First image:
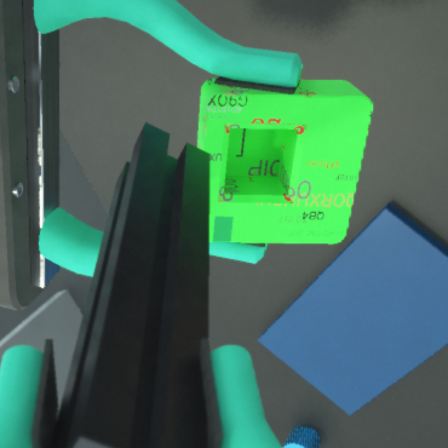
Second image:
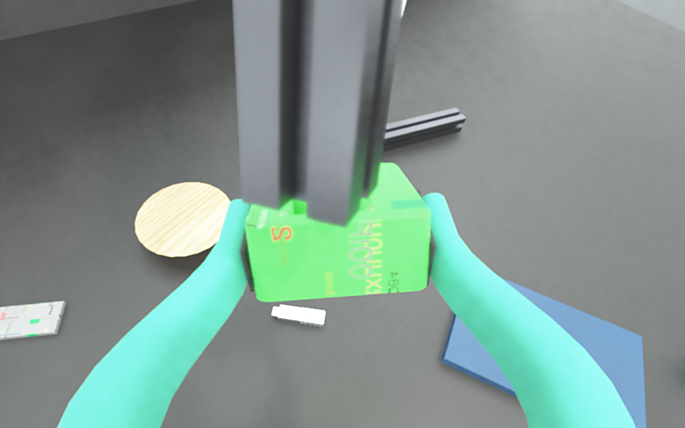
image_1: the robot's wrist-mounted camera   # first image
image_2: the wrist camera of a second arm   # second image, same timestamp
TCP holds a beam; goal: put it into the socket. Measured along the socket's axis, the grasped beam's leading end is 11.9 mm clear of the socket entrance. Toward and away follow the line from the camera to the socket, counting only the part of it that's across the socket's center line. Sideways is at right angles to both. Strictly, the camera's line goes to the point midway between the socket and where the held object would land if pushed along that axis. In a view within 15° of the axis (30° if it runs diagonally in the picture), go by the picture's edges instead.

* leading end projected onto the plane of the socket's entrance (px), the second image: (318, 247)

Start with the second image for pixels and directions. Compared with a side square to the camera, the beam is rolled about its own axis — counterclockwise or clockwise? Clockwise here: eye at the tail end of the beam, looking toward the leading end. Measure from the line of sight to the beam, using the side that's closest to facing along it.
clockwise

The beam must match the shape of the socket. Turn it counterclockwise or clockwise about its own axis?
counterclockwise

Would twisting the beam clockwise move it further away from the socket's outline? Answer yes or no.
Yes
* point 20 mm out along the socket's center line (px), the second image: (321, 124)
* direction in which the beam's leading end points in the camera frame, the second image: [-0.08, 0.88, 0.46]

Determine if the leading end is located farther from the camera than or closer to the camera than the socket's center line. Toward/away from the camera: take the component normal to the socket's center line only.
closer

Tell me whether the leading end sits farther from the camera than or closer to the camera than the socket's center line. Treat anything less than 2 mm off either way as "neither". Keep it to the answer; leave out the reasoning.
closer

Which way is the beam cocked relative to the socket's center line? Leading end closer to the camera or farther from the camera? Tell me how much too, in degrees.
farther, 5°

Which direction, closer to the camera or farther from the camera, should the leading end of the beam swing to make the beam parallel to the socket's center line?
closer
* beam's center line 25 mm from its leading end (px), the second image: (322, 56)
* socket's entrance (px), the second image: (325, 196)
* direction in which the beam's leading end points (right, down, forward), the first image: [0.09, -0.65, 0.76]
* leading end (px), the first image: (162, 168)
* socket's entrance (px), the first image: (260, 164)
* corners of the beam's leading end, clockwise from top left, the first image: (145, 121), (210, 153), (177, 211), (116, 182)
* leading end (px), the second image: (315, 193)

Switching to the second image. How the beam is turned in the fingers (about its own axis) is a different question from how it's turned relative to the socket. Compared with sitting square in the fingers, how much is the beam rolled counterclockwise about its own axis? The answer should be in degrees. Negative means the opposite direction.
-24
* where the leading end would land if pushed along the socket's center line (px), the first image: (160, 155)
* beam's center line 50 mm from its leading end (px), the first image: (149, 264)

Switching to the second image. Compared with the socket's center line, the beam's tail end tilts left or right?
right

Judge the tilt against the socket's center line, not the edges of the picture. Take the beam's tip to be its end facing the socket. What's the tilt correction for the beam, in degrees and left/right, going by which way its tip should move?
7° right

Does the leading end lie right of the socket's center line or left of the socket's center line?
left

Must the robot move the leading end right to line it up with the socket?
yes
